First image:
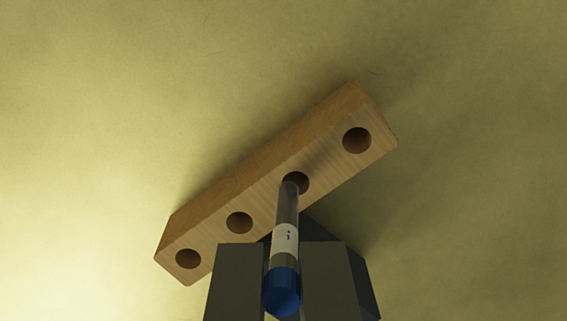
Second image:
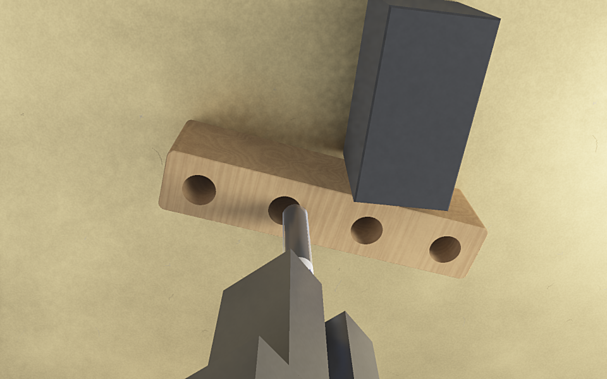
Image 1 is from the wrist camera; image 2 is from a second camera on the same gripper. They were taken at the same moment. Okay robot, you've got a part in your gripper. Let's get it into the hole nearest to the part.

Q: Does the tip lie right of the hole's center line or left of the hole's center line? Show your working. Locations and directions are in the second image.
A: Tip at (294, 214), hole at (284, 210)
Gap along the axis ≈ 0.4 mm
Pushed straight in, it lands at (294, 213)
Its miss has a component of 10.3 px right
Scale that way ≈ 2.76 px/mm
Offset = 10.3 / 2.76 = 3.7 mm
=> right
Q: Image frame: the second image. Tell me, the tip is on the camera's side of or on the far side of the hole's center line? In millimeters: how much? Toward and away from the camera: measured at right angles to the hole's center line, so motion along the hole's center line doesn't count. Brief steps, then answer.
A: The second image: tip at (294, 214), hole at (284, 210)
The first image: tip at (288, 189), hole at (295, 183)
Let g be the gap along the axis, d the offset away from the second image's camera, and s the offset to the right in the second image
s ≈ 3.7 mm
In the second image it looks 1.0 mm out along the axis: 0.48 g + 0.88 d - 0.02 s = 1.0
In the first image it looks 2.0 mm out along the axis: 0.49 g - 0.58 d + 0.65 s = 2.0
Solving: g = 0.4 mm, d = 1.0 mm
=> far side, 1.0 mm
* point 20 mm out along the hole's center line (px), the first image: (297, 209)
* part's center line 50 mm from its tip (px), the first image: (283, 266)
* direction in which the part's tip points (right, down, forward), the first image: [0.04, -0.44, 0.90]
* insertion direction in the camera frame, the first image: [-0.01, -0.44, 0.90]
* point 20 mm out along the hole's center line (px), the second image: (283, 240)
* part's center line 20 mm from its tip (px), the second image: (296, 246)
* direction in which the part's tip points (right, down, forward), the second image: [-0.04, -0.48, 0.88]
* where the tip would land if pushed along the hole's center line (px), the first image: (288, 188)
